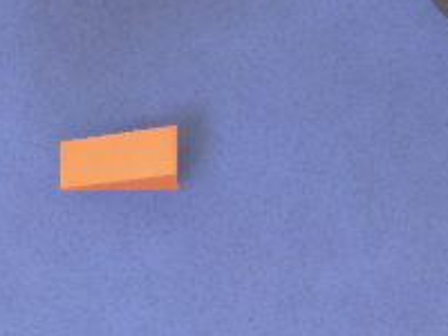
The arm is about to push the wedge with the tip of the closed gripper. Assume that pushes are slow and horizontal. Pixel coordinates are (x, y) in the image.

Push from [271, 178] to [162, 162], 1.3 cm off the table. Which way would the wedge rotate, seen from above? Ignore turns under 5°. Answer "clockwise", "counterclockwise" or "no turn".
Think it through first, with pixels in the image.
In the image, it goes mostly left.
The center of mass is at [134, 160].
The push's line passes through the center of mass.
Pushing left, through the center of mass, slides it with almost no turn.
Answer: no turn
